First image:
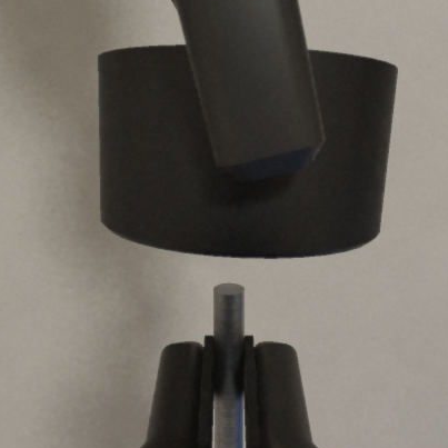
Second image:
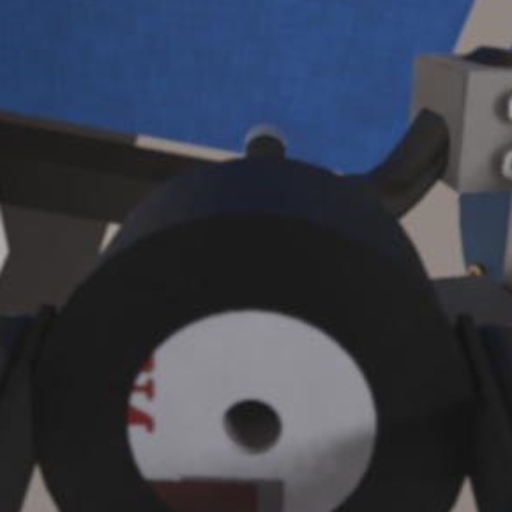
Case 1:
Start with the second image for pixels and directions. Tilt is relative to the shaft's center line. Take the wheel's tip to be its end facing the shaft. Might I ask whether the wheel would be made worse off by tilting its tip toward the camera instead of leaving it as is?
No
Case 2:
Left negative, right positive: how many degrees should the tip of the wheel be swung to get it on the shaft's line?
-2°
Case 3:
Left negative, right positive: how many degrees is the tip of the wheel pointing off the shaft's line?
2°
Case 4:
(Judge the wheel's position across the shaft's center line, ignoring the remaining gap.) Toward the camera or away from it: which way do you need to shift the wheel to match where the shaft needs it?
Away
